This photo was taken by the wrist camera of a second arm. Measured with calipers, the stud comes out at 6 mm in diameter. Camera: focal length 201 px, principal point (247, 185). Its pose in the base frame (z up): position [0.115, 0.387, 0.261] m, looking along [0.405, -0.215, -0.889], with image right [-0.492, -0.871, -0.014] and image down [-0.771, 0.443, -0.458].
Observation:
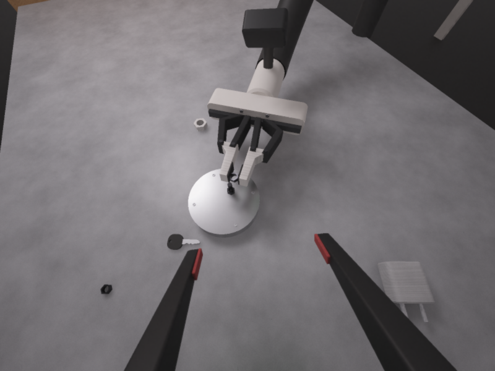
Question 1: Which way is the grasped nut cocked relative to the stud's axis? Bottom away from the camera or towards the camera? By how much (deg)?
Hard to tell from this view: somewhere between 50 degrees towards and 9 degrees away. A closer look or another angle would help.

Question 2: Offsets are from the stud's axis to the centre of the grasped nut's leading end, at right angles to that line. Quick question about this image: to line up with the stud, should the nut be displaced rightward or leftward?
It should be displaced leftward.

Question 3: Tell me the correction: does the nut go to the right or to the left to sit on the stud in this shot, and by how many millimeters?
To the left, 7.1 millimeters

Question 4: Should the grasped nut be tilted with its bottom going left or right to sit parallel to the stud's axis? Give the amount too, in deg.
Can't tell exactly from this view: probably between 41 degrees left and 16 degrees right. A closer look or another angle would help.

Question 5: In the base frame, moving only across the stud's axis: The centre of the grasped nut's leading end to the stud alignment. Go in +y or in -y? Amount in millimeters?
+y, 4.5 mm

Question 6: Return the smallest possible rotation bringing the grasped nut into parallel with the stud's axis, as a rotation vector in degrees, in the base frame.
[7, -7, 0]

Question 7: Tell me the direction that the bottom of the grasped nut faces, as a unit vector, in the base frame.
[-0.12, -0.13, -0.98]

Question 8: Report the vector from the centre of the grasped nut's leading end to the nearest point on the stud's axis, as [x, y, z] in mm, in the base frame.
[8.9, 4.5, 0.0]

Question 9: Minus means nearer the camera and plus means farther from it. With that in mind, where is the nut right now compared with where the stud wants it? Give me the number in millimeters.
-7.0 mm

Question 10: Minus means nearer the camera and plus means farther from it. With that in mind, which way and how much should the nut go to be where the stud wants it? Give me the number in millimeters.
+7.0 mm

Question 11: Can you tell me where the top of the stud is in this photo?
(229, 184)

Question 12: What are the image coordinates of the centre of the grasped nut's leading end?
(234, 178)

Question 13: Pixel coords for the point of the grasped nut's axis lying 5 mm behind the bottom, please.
(233, 176)

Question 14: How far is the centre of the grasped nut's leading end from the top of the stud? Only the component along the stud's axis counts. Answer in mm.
Can't tell exactly at this size: about 6 to 32 mm. A closer look would help.

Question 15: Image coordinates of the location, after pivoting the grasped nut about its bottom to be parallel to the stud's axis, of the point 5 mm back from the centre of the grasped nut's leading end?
(234, 176)

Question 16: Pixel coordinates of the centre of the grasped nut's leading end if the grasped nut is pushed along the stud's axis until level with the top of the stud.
(236, 188)
